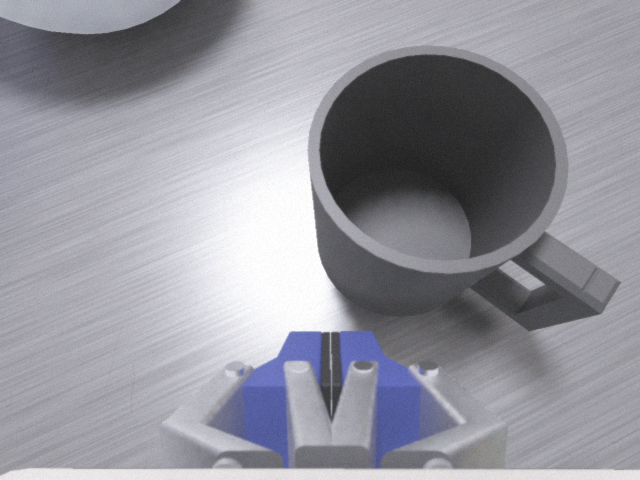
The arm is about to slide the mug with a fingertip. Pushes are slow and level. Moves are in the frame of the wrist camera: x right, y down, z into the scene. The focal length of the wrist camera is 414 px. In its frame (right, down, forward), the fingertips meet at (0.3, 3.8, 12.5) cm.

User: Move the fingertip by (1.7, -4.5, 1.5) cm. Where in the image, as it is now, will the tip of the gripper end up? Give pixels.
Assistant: (381, 219)

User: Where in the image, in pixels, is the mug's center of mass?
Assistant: (420, 218)

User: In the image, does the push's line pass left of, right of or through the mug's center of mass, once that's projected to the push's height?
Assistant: Left of it

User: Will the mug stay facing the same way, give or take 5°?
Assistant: No.

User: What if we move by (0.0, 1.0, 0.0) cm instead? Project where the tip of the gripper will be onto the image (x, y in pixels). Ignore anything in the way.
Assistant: (331, 401)
